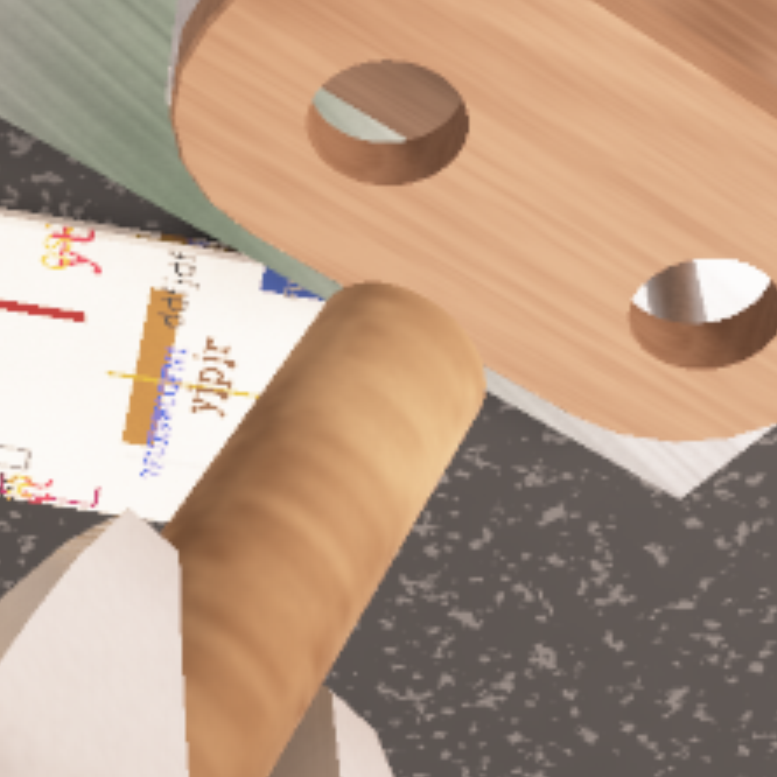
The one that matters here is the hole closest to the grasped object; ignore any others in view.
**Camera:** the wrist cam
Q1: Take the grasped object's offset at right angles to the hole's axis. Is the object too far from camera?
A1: Yes
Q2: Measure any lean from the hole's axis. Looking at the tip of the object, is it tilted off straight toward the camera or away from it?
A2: Away
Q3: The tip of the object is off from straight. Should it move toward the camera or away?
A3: toward
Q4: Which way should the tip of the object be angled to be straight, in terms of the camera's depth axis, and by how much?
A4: Toward the camera, 5°
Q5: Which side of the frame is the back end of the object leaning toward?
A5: Left
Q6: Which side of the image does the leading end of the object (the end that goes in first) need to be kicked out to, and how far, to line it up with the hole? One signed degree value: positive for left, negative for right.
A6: 24°
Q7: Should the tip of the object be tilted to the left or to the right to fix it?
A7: The tip should be tilted to the left.
